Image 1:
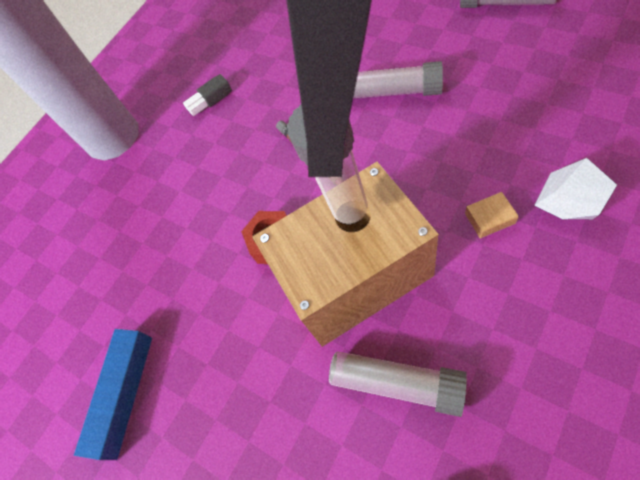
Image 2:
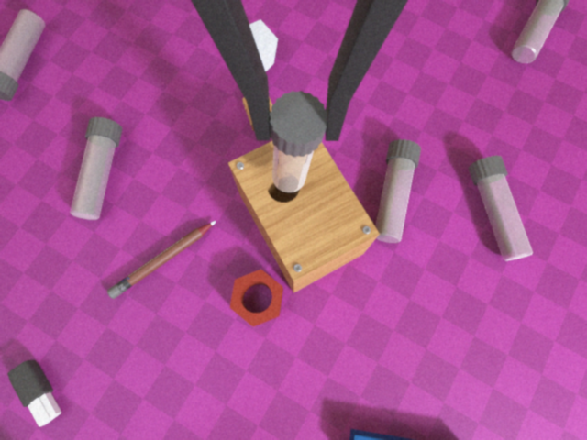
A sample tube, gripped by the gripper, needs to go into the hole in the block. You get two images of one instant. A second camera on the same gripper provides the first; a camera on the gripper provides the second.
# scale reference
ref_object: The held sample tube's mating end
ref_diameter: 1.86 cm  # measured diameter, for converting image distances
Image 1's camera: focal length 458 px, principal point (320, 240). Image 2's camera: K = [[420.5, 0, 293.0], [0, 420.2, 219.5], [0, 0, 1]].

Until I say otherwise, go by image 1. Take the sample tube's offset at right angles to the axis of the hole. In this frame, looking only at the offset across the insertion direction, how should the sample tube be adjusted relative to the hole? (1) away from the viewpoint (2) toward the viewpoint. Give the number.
1
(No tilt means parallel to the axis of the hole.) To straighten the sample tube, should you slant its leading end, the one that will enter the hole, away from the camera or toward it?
toward
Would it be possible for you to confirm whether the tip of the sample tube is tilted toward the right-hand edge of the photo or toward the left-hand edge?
It is tilted toward the right-hand edge.
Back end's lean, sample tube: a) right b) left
b
